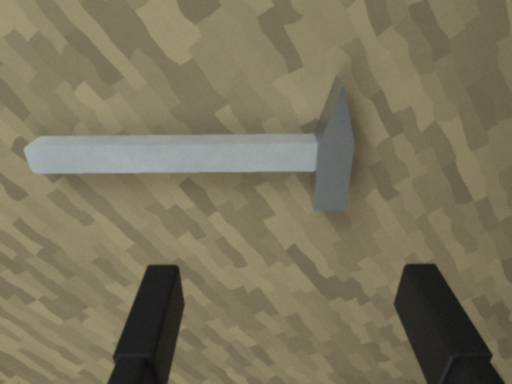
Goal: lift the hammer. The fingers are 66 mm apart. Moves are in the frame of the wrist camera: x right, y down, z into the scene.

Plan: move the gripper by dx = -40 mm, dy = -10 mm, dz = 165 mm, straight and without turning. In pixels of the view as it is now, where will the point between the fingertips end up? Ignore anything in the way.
[217, 215]

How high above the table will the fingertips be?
22 mm

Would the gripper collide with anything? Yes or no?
No

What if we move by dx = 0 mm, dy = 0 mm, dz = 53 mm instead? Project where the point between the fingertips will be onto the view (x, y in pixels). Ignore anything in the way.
[278, 254]

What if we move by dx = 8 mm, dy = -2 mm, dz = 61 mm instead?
[294, 247]

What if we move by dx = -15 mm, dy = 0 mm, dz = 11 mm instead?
[243, 276]

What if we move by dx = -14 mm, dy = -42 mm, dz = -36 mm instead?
[236, 129]

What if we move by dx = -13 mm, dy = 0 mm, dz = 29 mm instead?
[248, 266]

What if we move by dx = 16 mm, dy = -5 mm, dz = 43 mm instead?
[319, 246]

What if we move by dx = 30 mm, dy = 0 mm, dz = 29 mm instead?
[360, 266]
